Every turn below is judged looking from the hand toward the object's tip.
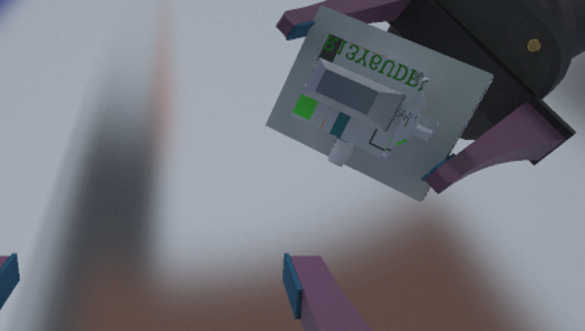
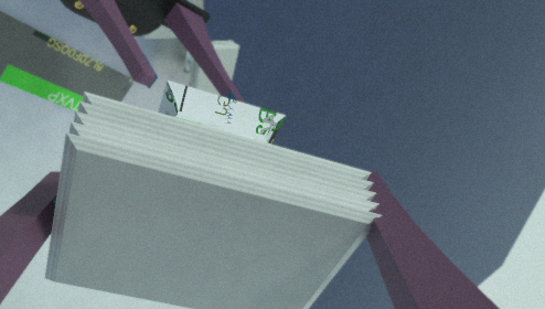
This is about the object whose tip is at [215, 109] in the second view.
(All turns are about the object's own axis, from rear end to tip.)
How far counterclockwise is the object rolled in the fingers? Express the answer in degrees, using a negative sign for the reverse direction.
-20
